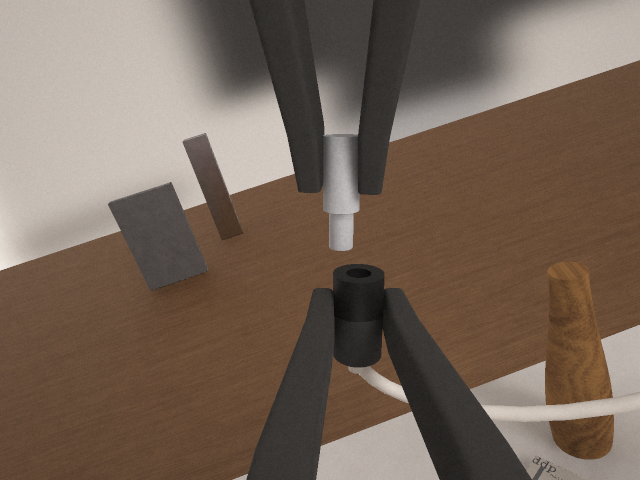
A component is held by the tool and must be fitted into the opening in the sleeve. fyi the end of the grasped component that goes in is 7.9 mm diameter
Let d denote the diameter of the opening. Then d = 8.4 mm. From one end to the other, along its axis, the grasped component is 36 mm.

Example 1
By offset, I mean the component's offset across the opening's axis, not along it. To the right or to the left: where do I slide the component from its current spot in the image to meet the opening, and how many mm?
To the right, 6.0 mm

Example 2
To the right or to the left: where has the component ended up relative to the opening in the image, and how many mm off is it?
To the left, 6.0 mm
